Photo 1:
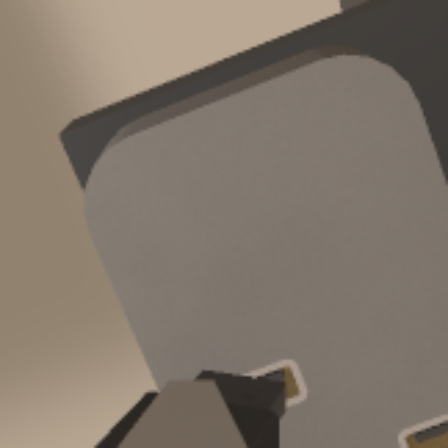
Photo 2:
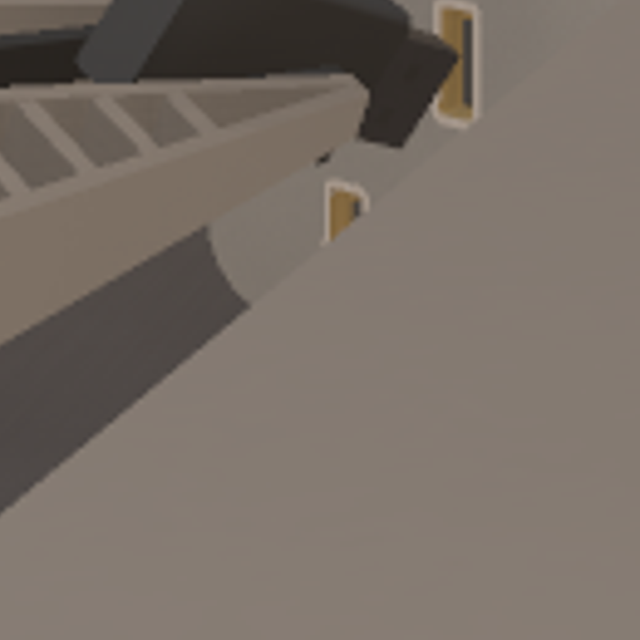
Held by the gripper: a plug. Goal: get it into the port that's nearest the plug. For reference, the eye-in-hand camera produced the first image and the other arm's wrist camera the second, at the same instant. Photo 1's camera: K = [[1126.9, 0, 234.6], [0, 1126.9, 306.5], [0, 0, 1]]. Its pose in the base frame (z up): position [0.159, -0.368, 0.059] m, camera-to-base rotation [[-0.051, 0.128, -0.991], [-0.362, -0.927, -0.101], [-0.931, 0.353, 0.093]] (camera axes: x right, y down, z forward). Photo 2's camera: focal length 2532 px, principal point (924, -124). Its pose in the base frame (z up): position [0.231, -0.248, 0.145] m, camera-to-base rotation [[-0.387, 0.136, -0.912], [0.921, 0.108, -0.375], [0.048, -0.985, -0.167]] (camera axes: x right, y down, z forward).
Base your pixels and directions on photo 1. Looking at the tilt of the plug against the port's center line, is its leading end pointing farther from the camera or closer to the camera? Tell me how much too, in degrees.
closer, 4°

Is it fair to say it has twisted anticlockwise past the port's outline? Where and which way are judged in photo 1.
No

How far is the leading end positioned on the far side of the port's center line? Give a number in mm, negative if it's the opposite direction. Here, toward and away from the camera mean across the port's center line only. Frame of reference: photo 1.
-5.1

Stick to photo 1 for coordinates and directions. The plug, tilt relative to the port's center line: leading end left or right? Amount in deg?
right, 21°

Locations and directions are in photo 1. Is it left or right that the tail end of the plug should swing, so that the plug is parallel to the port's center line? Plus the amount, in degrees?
right, 21°

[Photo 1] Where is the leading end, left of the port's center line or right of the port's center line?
left

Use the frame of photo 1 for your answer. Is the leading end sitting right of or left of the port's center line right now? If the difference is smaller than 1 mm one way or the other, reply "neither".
left
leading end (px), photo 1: (244, 390)
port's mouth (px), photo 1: (255, 394)
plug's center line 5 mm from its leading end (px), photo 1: (231, 406)
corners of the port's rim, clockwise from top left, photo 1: (209, 394), (289, 364), (301, 394), (221, 423)
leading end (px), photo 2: (419, 92)
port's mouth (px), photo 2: (456, 63)
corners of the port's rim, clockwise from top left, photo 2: (440, 5), (473, 12), (471, 122), (439, 114)
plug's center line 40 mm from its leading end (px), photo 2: (148, 18)
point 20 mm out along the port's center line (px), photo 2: (322, 97)
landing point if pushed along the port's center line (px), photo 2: (492, 73)
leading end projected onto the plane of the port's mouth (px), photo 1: (242, 362)

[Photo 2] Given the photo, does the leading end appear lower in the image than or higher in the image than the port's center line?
lower
